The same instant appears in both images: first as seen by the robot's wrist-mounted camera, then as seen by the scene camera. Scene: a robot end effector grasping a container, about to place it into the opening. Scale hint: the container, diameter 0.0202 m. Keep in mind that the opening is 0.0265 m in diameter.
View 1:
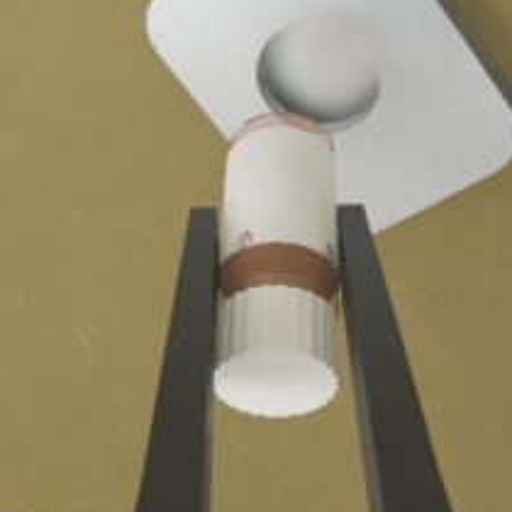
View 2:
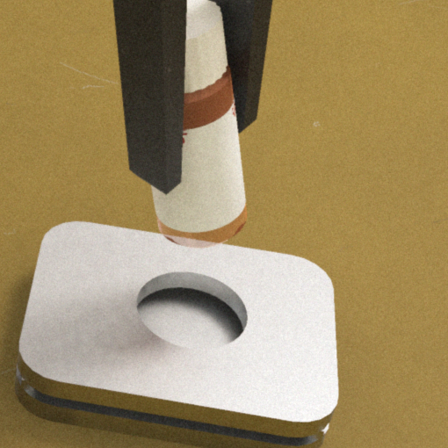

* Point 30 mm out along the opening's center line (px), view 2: [214, 211]
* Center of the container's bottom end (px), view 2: [203, 225]

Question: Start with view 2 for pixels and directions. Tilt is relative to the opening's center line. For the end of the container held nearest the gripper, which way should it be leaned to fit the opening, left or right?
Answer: right

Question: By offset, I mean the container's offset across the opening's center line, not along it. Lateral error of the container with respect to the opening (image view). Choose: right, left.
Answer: Left

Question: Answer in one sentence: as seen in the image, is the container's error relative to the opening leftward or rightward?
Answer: Its error is leftward.
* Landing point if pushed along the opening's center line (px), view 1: [302, 95]

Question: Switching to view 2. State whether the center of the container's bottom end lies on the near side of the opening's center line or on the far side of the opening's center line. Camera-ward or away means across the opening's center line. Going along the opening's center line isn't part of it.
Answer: Far side

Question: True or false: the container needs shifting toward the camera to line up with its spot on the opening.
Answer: True
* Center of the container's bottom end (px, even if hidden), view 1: [282, 144]
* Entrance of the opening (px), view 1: [317, 78]
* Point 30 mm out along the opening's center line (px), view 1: [290, 150]
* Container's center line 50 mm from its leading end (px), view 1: [275, 363]
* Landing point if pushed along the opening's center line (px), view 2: [187, 293]
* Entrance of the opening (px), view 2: [192, 309]
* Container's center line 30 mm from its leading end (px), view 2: [187, 116]
